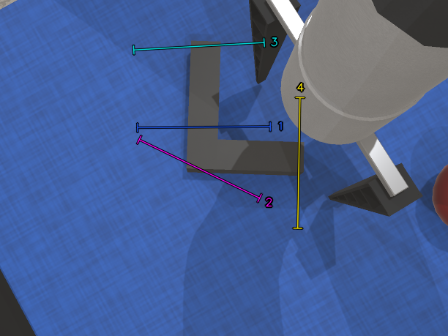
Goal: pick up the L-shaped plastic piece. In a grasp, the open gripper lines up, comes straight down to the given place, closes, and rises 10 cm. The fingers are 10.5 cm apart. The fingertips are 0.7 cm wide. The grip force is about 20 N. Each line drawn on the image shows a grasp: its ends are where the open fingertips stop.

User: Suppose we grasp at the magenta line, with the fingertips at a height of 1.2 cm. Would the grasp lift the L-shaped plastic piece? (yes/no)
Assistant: no
